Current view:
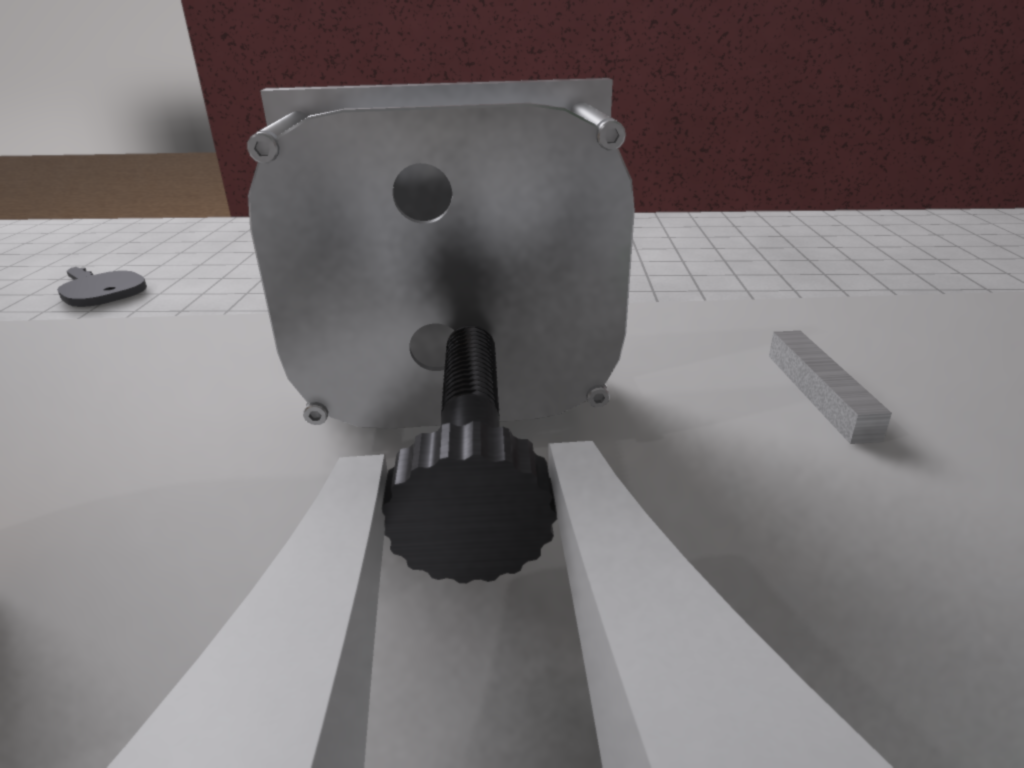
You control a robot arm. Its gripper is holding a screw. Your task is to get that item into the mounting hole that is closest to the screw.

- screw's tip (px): x=470, y=345
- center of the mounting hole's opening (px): x=435, y=347
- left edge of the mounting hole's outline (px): x=409, y=347
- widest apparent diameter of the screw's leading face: 48 px
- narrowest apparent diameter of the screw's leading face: 42 px
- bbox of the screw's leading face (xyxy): [446, 324, 494, 366]
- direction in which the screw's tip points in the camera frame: [-0.05, -0.54, 0.84]
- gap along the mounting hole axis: 2.4 mm
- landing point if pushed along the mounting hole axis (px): x=470, y=340
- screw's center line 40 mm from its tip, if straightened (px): x=478, y=463

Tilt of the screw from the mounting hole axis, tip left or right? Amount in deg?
right, 2 degrees

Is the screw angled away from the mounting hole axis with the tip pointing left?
no

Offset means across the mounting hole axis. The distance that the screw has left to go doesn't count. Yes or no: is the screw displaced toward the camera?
Yes

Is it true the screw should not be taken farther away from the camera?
No

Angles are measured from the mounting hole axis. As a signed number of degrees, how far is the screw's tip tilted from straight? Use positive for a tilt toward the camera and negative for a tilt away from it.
+4°
